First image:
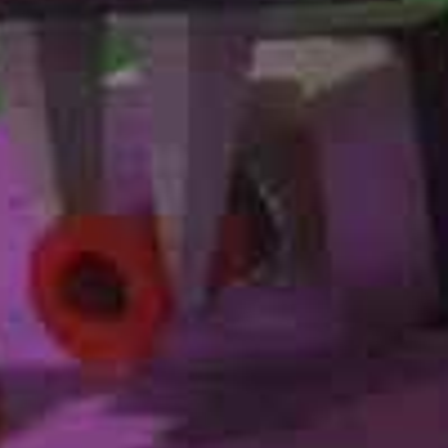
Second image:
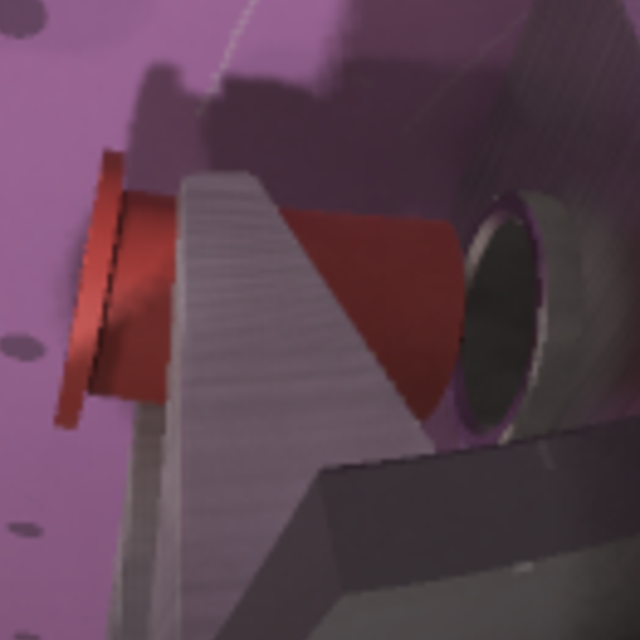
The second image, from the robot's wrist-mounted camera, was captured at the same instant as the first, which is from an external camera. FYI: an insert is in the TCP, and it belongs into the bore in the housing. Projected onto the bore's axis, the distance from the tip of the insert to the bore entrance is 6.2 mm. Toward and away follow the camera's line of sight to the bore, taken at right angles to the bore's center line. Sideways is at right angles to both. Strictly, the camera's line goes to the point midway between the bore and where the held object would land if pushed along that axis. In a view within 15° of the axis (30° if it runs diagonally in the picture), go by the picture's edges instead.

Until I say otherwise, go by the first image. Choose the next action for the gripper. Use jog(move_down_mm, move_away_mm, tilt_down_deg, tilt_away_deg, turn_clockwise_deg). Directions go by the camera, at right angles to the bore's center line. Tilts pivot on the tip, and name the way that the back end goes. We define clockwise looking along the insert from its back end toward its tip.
jog(0.0, 0.0, 0, 0, 0)
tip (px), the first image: [199, 237]
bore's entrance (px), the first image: [218, 228]
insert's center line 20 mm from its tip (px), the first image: [135, 270]
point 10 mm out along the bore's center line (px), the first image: [187, 243]
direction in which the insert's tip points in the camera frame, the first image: [0.54, -0.31, 0.78]
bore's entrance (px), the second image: [489, 323]
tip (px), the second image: [428, 321]
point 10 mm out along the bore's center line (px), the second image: [388, 319]
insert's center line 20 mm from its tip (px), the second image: [217, 305]
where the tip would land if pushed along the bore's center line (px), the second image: [489, 323]
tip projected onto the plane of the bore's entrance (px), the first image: [218, 228]
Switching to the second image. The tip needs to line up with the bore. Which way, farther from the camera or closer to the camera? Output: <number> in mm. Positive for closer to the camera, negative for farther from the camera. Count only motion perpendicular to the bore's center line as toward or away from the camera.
0.0
